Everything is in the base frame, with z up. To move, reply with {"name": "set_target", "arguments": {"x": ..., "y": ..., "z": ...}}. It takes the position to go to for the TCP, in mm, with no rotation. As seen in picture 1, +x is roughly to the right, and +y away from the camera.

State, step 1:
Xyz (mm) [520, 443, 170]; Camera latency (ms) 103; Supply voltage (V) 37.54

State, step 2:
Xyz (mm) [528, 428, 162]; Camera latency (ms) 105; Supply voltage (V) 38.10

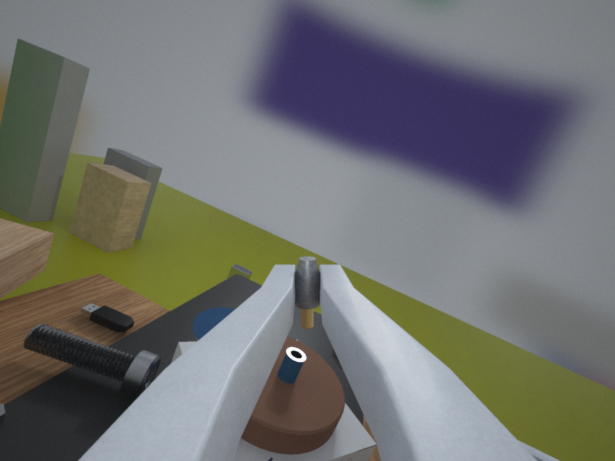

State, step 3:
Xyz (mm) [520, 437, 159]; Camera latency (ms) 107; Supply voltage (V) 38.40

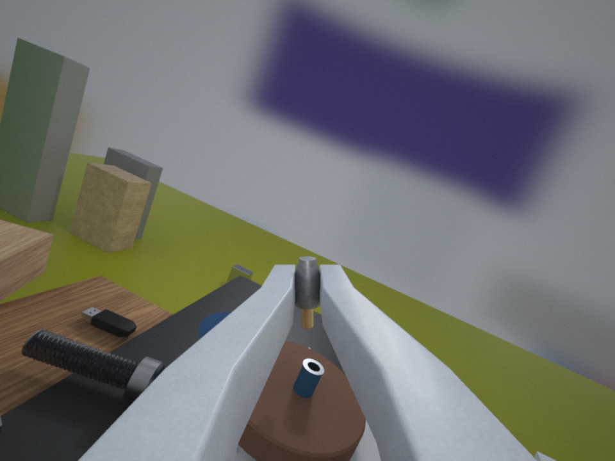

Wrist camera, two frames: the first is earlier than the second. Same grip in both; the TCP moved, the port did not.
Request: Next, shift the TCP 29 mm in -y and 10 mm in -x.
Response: {"name": "set_target", "arguments": {"x": 510, "y": 408, "z": 159}}

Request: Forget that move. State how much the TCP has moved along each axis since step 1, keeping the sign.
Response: [0, -6, -11]
